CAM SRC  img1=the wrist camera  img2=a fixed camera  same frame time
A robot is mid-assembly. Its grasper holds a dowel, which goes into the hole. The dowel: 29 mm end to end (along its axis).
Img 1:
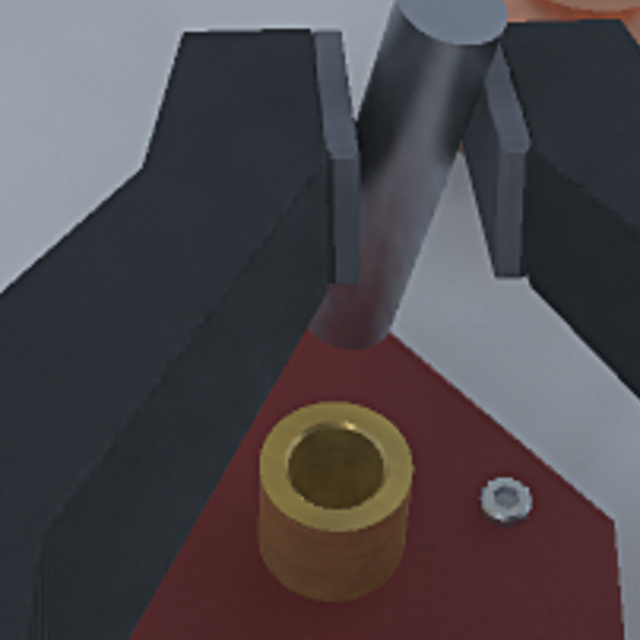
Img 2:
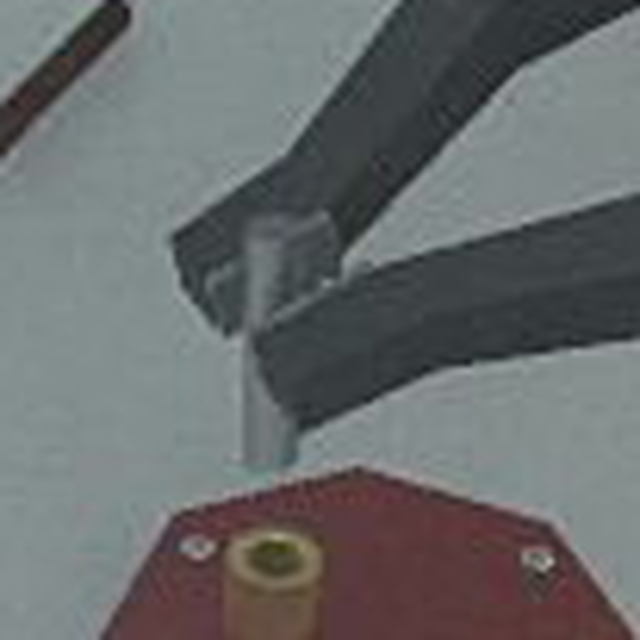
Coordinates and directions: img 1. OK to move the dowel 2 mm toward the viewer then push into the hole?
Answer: No. Tilt the dowel's top 10° to the left, pivoting on its lower end. Then make that move, and guide it straight in.

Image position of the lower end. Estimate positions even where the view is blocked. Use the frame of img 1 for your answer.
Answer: (345, 310)

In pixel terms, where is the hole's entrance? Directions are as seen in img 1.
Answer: (336, 464)

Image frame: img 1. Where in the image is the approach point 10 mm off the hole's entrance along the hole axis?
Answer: (341, 384)

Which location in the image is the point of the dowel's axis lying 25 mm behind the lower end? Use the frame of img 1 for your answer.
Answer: (434, 57)

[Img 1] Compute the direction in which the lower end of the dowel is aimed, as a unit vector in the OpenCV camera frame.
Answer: [-0.22, 0.68, 0.70]

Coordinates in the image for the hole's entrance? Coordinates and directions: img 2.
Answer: (274, 556)

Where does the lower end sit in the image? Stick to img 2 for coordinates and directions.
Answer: (271, 458)

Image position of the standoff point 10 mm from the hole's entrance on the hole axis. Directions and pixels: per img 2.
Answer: (281, 492)

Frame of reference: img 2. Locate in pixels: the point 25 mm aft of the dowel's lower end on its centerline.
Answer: (273, 263)

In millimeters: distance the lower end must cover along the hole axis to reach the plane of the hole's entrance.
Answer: 16 mm

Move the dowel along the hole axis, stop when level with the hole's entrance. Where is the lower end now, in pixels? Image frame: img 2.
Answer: (260, 560)

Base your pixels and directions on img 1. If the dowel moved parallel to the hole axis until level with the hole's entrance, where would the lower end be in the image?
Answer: (337, 443)
